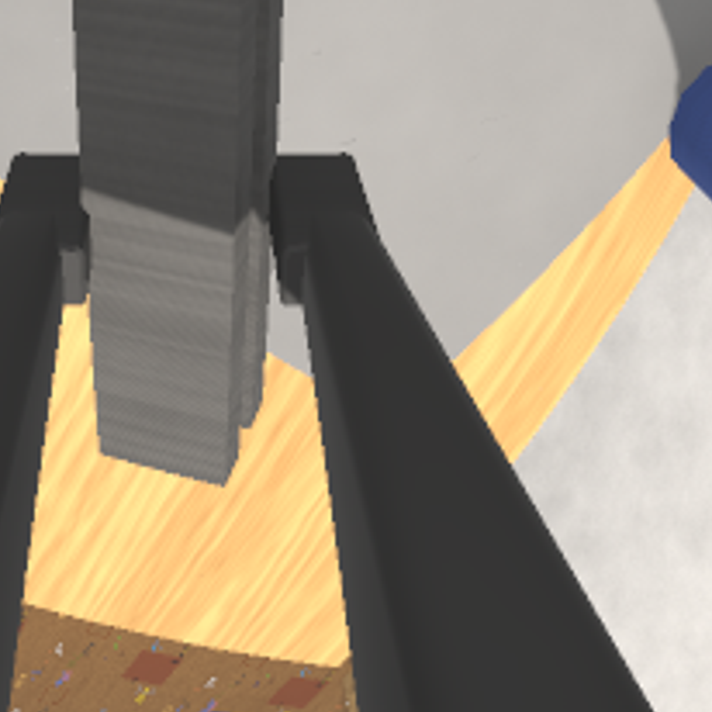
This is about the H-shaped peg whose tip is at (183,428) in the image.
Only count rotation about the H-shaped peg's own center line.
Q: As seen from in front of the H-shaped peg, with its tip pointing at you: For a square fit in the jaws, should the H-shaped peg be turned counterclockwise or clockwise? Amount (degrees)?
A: 19.7 degrees clockwise
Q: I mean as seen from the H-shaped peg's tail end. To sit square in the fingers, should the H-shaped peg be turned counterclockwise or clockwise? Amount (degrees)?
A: 19.7 degrees counterclockwise
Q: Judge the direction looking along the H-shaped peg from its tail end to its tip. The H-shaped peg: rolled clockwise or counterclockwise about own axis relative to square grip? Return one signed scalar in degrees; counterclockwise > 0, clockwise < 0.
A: -19.7
